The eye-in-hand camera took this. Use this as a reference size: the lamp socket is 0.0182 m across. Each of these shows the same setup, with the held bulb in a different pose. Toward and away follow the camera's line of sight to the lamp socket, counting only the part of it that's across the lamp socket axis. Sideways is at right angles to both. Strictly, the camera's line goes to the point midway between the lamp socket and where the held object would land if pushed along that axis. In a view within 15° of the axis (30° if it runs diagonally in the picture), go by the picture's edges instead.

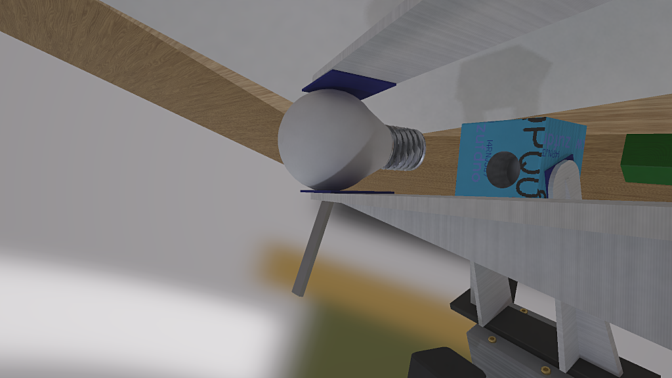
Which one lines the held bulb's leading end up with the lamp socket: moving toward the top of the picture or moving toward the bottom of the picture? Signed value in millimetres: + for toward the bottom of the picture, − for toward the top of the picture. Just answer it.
5.2
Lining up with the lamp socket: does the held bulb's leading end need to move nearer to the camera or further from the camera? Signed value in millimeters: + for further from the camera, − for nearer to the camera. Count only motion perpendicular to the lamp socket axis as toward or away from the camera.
0.4
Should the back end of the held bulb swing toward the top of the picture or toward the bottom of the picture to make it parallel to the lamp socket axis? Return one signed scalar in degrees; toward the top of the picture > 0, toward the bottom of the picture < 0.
0
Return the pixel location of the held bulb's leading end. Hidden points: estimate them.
[412, 150]
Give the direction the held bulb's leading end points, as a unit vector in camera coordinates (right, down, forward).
[0.87, 0.02, 0.50]
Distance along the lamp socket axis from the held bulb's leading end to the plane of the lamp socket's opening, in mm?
59.3 mm

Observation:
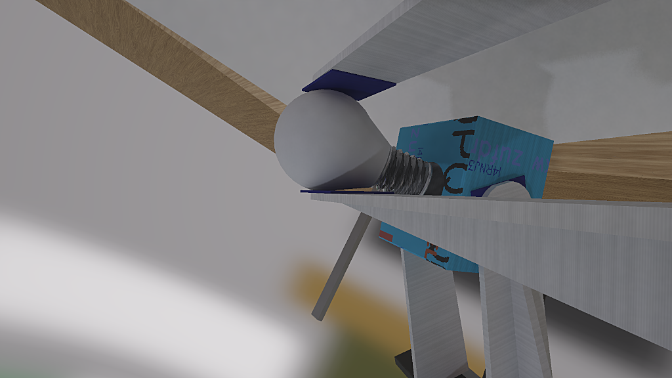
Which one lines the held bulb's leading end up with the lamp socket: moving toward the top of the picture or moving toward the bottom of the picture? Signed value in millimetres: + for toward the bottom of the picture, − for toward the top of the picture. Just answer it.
0.3
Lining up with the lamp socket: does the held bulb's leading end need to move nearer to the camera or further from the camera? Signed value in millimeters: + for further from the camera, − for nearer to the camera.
0.4
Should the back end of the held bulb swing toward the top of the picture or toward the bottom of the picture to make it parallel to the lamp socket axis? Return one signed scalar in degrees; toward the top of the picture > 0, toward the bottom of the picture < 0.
-12
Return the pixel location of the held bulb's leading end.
[420, 184]
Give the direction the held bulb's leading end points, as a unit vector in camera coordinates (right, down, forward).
[0.91, 0.38, 0.15]
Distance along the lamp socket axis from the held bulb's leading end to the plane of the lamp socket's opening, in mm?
3.3 mm

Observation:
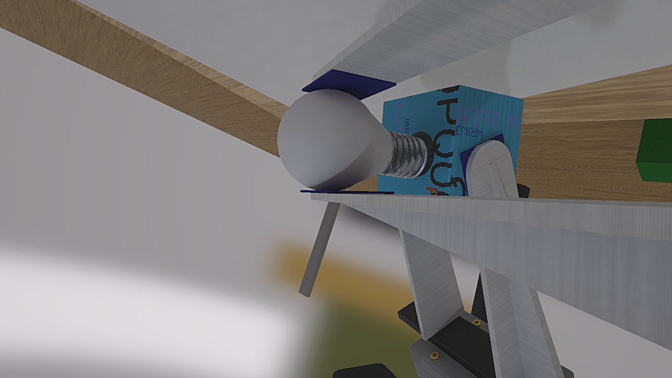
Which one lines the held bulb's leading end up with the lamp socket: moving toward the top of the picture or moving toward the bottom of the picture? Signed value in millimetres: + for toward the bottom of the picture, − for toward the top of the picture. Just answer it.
-1.9
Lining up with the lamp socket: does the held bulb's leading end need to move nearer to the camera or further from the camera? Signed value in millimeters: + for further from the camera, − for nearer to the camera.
1.3
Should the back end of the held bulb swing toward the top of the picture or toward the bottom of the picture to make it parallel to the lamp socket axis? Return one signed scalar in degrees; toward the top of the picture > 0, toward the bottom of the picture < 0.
-5
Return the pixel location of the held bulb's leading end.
[413, 158]
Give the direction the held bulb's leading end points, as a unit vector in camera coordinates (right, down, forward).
[0.88, 0.11, 0.46]
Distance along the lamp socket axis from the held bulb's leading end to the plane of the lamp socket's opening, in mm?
3.1 mm

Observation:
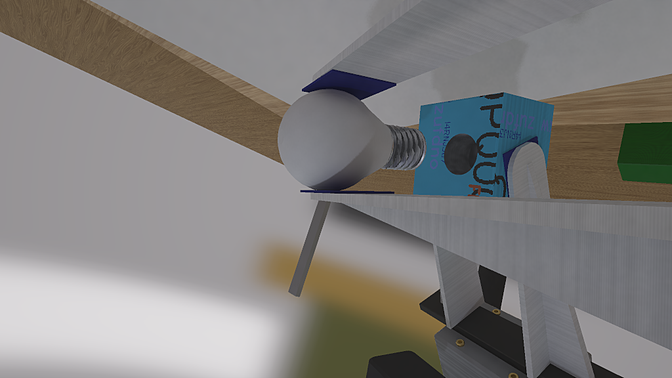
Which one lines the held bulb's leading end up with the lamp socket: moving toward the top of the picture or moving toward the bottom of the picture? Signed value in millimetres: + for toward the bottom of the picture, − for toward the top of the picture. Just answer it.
0.0
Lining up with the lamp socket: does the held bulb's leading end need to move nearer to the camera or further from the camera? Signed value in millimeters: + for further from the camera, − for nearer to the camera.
0.0
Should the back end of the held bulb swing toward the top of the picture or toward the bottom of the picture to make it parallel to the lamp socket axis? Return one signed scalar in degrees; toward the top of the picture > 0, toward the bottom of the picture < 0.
0
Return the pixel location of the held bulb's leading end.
[412, 149]
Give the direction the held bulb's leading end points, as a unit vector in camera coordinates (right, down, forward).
[0.87, 0.01, 0.49]
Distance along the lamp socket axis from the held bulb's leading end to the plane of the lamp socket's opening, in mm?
27.2 mm

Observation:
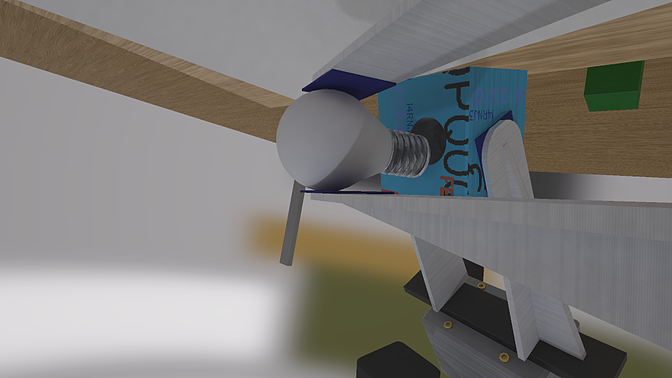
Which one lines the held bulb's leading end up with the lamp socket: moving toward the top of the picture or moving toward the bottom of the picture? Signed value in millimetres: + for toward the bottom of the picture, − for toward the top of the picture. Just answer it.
-5.4
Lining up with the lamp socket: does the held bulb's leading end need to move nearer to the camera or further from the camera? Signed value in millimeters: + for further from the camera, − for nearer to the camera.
-3.2
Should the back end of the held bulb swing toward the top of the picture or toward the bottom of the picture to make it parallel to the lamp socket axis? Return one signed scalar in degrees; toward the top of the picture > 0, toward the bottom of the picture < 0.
-15
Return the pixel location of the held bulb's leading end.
[417, 156]
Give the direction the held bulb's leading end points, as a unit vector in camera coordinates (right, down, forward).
[0.91, 0.10, 0.39]
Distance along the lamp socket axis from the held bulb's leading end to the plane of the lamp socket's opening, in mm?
2.5 mm

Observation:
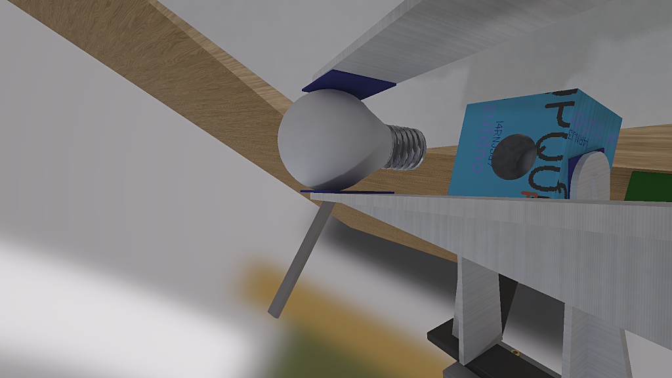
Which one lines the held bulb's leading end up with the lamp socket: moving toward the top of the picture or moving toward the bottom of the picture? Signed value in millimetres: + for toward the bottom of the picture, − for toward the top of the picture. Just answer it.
-10.0
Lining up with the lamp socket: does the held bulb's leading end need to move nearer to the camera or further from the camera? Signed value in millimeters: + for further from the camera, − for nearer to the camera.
-20.8
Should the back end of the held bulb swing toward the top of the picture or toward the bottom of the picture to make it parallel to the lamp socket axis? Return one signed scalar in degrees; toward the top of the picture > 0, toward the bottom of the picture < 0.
9
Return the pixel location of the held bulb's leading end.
[412, 149]
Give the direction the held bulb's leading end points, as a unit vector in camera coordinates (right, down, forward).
[0.87, 0.01, 0.49]
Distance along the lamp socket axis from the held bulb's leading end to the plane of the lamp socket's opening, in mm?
30.1 mm

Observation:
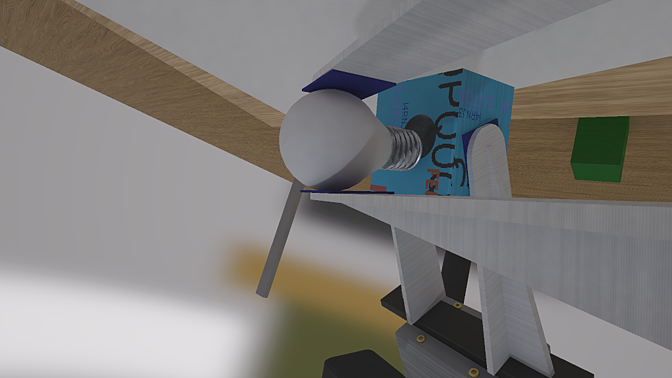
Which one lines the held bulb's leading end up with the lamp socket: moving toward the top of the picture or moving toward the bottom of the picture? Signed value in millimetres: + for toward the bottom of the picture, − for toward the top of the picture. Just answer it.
-6.0
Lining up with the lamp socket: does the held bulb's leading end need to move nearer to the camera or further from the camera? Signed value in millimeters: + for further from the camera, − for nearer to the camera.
-0.8
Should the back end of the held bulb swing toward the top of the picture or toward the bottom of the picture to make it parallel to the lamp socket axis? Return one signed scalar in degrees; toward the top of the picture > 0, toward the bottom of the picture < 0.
0
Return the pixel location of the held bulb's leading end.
[407, 150]
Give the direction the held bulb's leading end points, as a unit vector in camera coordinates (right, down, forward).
[0.82, 0.01, 0.57]
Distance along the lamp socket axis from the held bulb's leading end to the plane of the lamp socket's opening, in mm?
3.8 mm

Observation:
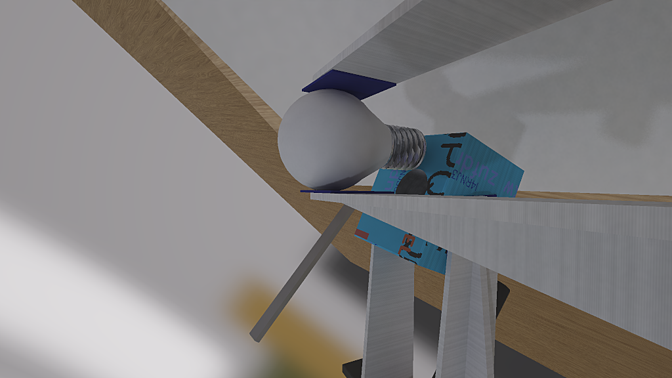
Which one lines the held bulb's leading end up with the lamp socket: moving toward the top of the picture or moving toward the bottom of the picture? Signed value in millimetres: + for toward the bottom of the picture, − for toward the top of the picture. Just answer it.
14.5
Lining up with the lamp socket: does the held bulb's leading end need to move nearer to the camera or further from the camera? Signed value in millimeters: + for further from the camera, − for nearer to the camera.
-5.8
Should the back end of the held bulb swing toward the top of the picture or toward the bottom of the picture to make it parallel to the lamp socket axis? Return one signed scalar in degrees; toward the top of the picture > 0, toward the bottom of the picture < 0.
18
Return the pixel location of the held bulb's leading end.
[412, 149]
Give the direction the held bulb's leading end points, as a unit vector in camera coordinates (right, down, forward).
[0.87, 0.01, 0.49]
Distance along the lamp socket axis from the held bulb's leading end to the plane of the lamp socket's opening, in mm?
4.5 mm
